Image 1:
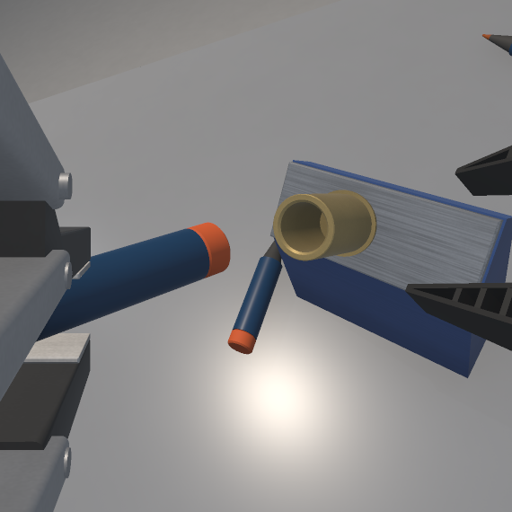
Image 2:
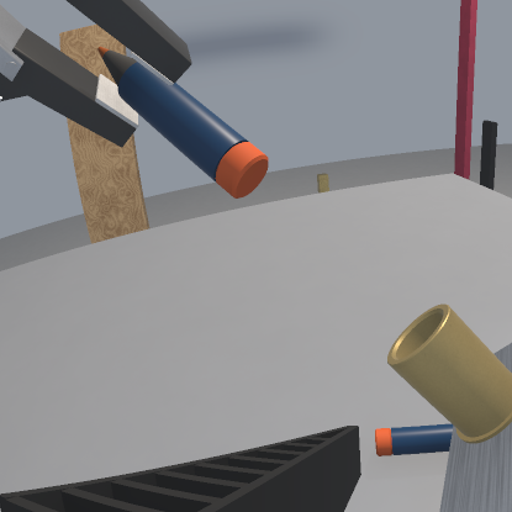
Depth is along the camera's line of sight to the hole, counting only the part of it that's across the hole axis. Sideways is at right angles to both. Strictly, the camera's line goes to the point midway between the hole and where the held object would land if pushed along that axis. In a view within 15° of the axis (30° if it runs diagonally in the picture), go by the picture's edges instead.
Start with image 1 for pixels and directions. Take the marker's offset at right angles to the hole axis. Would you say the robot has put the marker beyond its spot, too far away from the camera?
No
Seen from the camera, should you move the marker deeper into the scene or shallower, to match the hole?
Deeper
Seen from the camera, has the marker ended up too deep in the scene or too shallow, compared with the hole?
Too shallow
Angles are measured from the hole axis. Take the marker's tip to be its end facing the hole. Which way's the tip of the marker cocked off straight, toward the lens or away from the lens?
Toward
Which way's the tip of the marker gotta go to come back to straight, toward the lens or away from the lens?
Away
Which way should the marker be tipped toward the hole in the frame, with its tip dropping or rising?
dropping
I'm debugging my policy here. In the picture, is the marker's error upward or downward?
Downward
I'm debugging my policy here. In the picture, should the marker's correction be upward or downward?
Upward
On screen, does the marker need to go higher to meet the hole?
Yes
